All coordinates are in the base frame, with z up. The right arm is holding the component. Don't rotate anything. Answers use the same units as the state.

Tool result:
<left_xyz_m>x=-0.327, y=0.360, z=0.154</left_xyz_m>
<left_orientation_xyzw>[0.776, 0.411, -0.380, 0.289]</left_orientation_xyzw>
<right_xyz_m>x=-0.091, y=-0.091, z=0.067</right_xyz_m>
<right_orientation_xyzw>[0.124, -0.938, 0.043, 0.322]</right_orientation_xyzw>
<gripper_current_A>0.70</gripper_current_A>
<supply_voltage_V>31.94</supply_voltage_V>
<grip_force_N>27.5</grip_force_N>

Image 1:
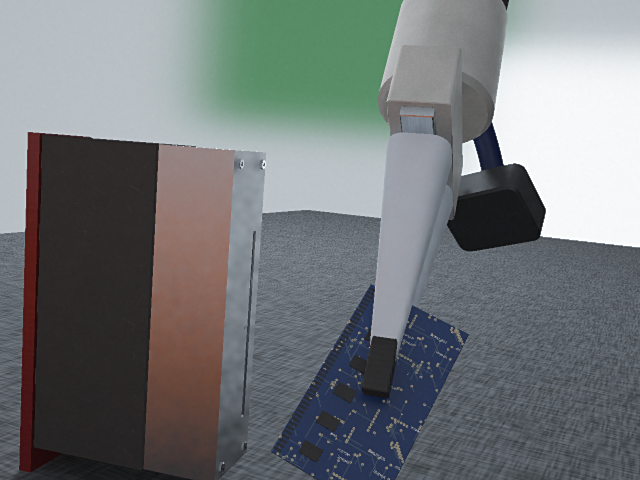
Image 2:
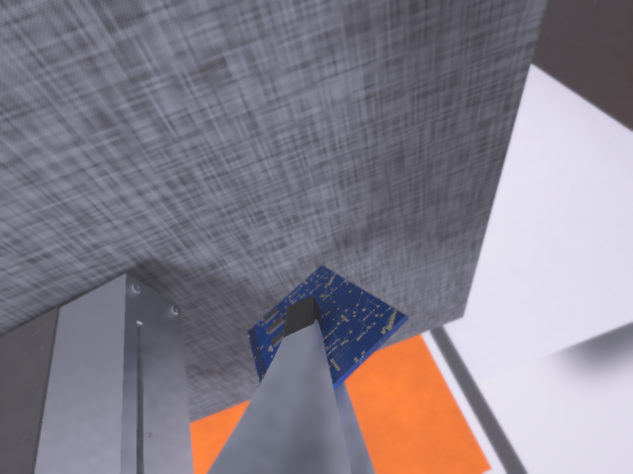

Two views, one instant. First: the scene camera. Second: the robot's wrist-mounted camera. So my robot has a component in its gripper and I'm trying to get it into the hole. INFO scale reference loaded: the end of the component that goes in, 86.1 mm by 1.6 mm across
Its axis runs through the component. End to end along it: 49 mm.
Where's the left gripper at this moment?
x=-0.327, y=0.360, z=0.154
